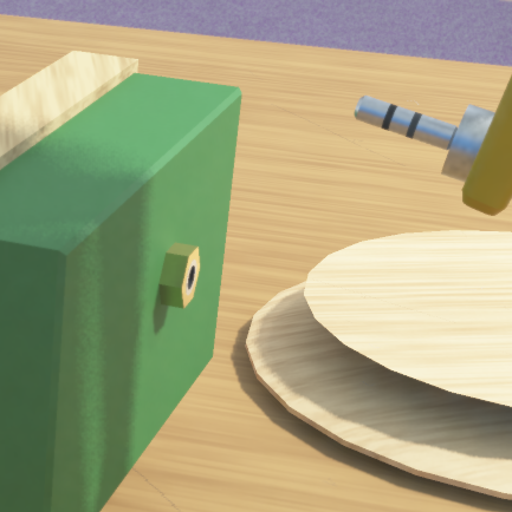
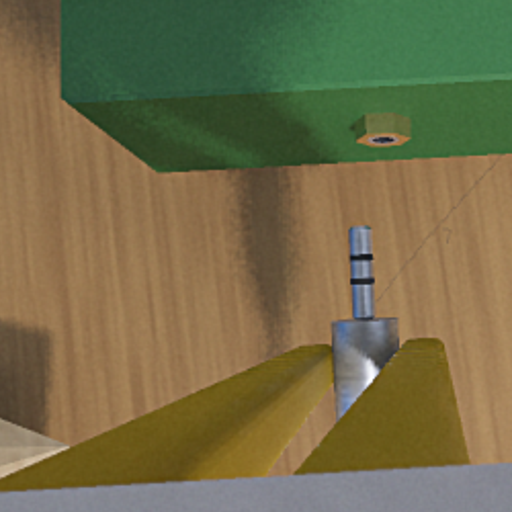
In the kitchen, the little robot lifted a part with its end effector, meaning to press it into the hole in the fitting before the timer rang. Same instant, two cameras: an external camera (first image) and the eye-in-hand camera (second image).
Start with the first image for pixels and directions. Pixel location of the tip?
(357, 106)
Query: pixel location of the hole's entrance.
(191, 277)
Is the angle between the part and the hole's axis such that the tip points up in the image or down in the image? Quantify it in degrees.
10.4 degrees up
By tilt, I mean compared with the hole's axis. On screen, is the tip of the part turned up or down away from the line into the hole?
up
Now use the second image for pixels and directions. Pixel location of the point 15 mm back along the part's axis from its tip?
(364, 326)
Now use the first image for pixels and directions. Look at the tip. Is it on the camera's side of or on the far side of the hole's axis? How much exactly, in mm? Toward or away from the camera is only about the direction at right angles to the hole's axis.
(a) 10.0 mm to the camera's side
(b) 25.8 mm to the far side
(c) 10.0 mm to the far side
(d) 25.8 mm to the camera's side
a
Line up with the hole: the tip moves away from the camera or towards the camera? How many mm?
10.0 mm away
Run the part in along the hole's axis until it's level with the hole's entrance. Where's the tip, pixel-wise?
(209, 85)
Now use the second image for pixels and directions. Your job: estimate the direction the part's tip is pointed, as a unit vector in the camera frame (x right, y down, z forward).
[-0.05, -1.00, -0.03]
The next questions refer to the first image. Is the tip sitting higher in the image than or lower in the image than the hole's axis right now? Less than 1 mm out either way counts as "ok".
Higher
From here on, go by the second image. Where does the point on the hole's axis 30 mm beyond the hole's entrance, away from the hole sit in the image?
(389, 309)
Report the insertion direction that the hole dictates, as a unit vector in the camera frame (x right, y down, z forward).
[-0.06, -0.99, 0.16]
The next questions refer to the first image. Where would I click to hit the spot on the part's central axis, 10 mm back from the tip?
(426, 129)
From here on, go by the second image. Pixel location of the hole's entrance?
(383, 140)
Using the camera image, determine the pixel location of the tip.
(359, 226)
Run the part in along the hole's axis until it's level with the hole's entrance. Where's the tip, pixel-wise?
(354, 89)
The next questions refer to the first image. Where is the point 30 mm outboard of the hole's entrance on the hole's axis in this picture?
(390, 313)
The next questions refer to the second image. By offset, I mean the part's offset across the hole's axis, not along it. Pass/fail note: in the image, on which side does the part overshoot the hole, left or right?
Left
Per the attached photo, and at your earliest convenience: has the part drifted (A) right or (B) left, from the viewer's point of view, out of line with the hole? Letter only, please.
B
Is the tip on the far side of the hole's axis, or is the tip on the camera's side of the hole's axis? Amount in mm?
29.2 mm to the camera's side
